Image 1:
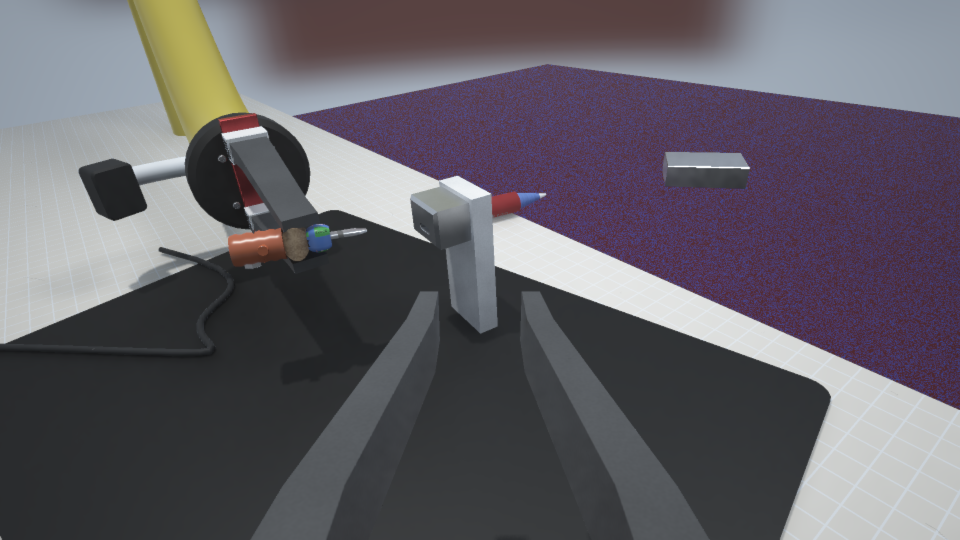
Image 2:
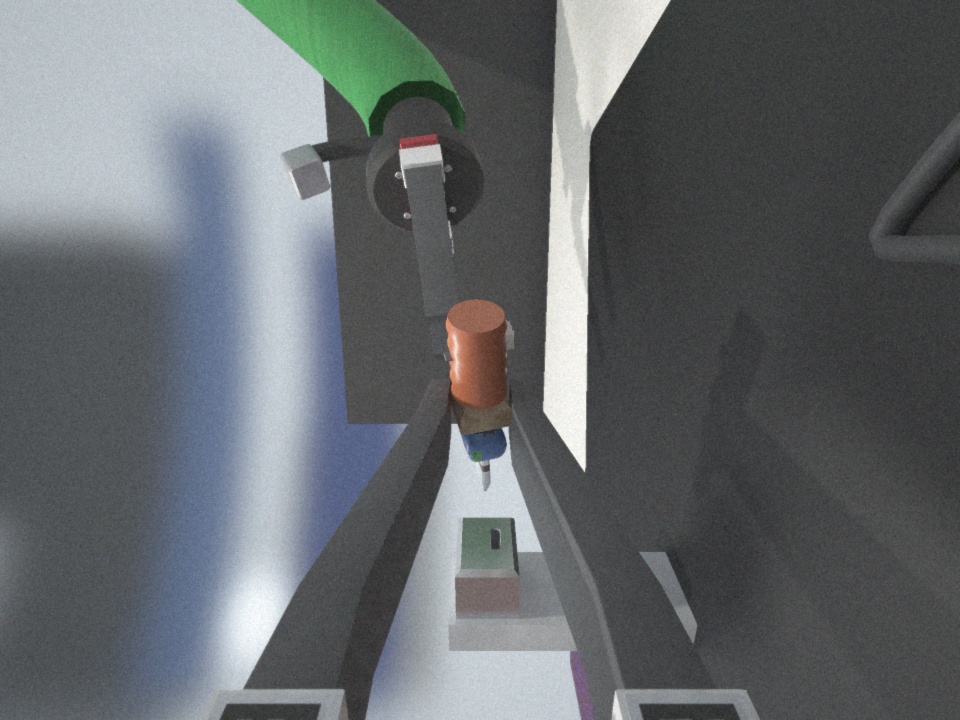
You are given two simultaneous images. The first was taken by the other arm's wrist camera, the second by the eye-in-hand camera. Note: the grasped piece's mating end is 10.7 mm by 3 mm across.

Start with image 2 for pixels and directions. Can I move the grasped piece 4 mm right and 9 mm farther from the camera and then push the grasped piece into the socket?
Not yet. Tilt the grasped piece's back end 13° farther from the camera, pivoting on its tip. Twist it 14° clockwise, as seen from its back end. Then make that move, and push it straight in.
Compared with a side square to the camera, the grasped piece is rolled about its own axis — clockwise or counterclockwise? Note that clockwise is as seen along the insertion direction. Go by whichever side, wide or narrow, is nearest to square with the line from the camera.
Counterclockwise
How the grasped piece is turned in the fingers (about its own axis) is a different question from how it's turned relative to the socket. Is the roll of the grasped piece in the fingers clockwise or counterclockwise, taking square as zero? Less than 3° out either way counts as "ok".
Counterclockwise
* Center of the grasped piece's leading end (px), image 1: x=366, y=230
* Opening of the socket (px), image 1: x=424, y=228
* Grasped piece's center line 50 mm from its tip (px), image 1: x=269, y=245
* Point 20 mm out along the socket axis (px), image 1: x=391, y=238
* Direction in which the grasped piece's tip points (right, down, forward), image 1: [0.95, -0.18, 0.27]
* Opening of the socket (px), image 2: x=495, y=538
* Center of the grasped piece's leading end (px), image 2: x=483, y=486
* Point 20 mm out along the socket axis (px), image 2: x=496, y=494
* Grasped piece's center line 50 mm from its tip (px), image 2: x=478, y=369
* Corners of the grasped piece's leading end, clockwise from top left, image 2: x=480, y=481, x=483, y=480, x=487, y=490, x=483, y=491
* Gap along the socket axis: 30 mm
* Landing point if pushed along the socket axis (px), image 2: x=483, y=555
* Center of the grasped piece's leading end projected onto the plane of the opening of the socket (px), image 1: x=416, y=215
